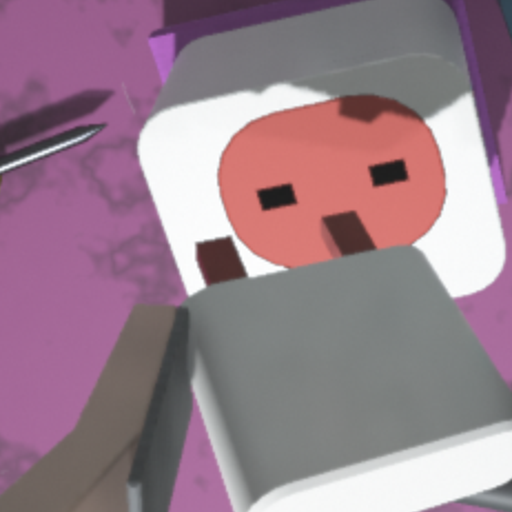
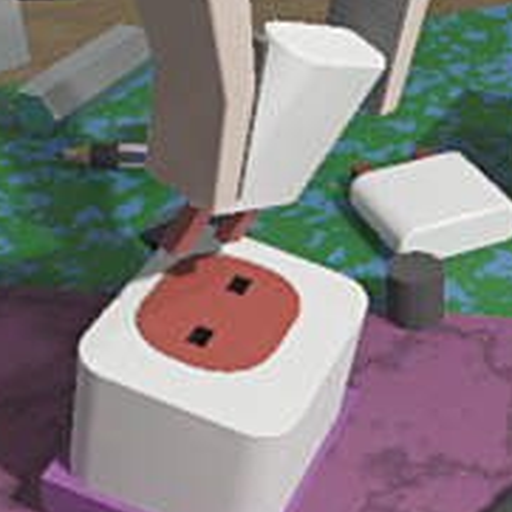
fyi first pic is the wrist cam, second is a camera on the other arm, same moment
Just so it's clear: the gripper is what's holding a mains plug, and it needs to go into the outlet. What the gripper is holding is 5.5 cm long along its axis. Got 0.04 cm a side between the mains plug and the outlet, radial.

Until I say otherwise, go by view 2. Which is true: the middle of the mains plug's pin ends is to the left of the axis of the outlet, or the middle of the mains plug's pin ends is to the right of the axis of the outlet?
left

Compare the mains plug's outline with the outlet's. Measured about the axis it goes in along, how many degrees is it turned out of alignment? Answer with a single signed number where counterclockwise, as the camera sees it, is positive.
-15 degrees

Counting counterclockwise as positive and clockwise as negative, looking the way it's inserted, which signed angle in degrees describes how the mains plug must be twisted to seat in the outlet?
15°

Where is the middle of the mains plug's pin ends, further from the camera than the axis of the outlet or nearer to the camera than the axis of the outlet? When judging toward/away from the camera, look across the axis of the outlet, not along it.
nearer

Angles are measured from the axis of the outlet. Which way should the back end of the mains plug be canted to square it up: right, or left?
It should be canted left.

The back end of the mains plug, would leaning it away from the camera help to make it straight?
No

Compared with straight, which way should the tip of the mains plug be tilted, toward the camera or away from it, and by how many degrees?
Away from the camera, 13°
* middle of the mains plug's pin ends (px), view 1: [275, 232]
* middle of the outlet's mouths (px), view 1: [332, 185]
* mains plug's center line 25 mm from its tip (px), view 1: [324, 334]
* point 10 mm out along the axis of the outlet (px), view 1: [330, 210]
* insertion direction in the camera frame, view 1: [-0.03, -0.40, 0.92]
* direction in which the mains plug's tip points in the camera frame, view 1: [-0.39, -0.55, 0.74]
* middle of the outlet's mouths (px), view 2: [220, 309]
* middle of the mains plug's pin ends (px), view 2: [199, 244]
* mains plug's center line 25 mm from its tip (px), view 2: [256, 156]
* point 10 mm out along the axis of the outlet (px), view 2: [225, 278]
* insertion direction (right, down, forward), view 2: [-0.22, 0.73, 0.64]
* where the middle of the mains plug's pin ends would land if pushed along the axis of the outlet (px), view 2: [187, 321]
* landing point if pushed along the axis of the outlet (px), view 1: [286, 172]

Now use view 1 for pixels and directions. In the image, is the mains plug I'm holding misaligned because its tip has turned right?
No

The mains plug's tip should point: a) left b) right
b

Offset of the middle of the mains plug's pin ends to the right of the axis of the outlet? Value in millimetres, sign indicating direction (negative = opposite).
-9.0
